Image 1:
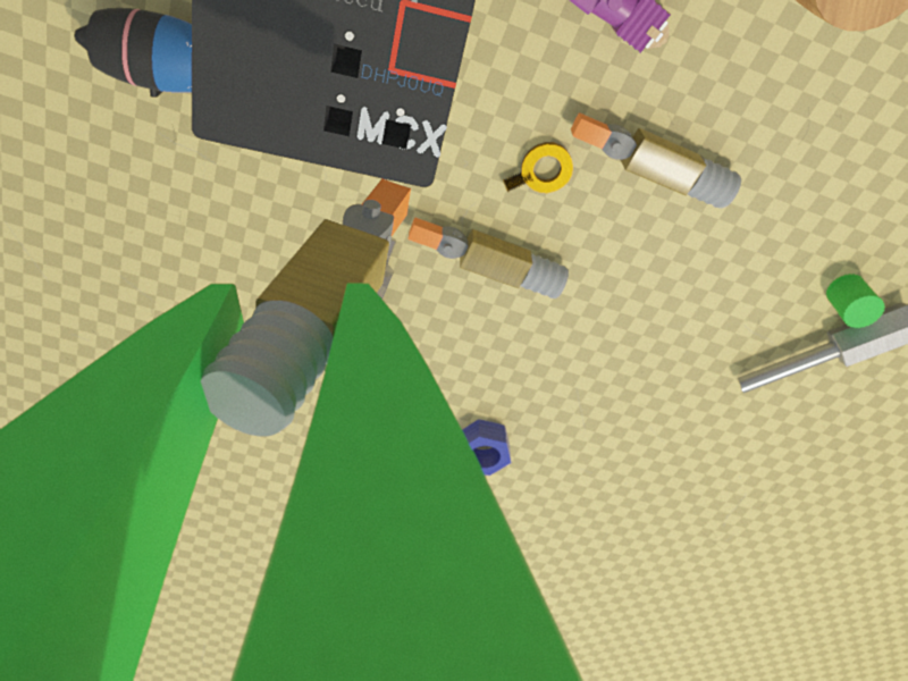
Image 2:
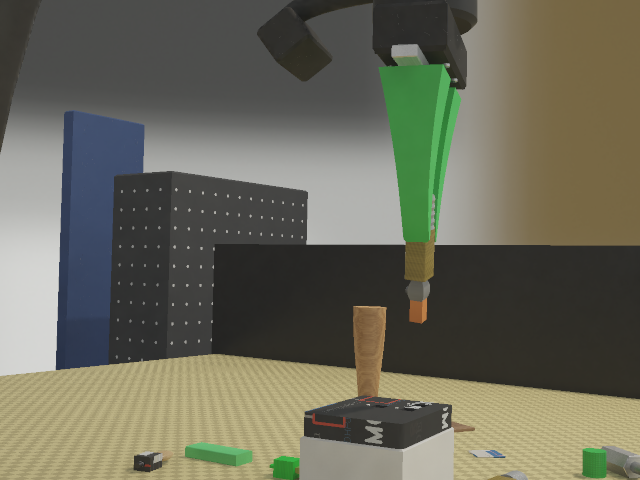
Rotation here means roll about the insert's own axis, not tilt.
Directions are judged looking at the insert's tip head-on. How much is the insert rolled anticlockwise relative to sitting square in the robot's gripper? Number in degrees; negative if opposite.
12
